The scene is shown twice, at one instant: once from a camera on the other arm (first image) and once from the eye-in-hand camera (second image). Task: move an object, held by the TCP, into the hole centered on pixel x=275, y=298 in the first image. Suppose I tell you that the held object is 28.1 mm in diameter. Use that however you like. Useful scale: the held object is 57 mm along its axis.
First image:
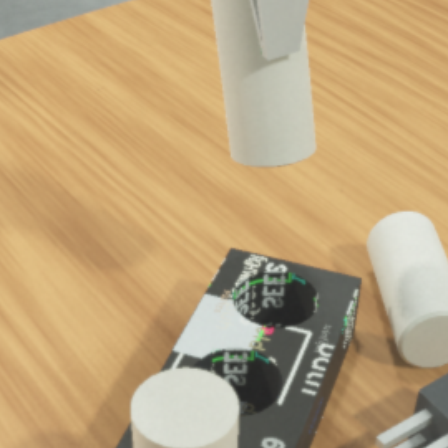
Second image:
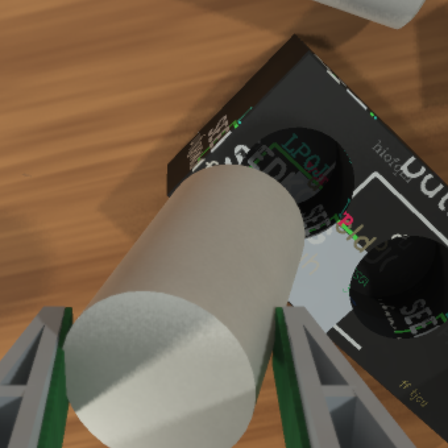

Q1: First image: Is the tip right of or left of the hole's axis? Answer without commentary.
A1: Left

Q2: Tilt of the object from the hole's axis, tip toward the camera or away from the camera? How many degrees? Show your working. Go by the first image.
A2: If it were straight, the object would be seen about 57° from end-on
It's seen about 70° from end-on
Its back end leans 70 - 57 = 13° away from the camera, so its tip points toward the camera
Final answer: 13° toward

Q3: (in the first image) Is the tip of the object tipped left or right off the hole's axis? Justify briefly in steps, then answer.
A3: Tip at (273, 153)
30 mm back along its center line: (264, 65)
If it were straight, that would be at (276, 72)
The difference has a component of 12.7 px left
At about 3.2 px/mm, that's 12.7 / 3.2 = 4.0 mm
Its back end leans asin(4.0 / 30) = 8° that way, so its tip points right
Final answer: Right

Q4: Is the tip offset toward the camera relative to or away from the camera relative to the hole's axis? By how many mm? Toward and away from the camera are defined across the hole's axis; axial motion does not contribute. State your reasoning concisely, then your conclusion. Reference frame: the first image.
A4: The first image: tip at (273, 153), hole at (275, 298)
The second image: tip at (234, 230), hole at (295, 185)
Let g be the gap along the axis, d the offset away from the first image's camera, and s the offset to the right in the first image
s ≈ -3.2 mm
In the first image it looks 47.2 mm out along the axis: 0.75 g + 0.67 d = 47.2
In the second image it looks 3.8 mm out along the axis: 0.34 g - 0.73 d - 0.59 s = 3.8
Solving: g = 46.1 mm, d = 18.8 mm
Final answer: 18.8 mm away
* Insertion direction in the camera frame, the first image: [0.05, 0.76, 0.65]
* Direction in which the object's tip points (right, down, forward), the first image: [0.15, 0.88, 0.45]
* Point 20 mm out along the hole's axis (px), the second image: (306, 212)
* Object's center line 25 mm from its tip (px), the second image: (206, 284)
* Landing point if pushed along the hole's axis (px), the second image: (222, 162)
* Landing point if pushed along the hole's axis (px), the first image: (268, 262)
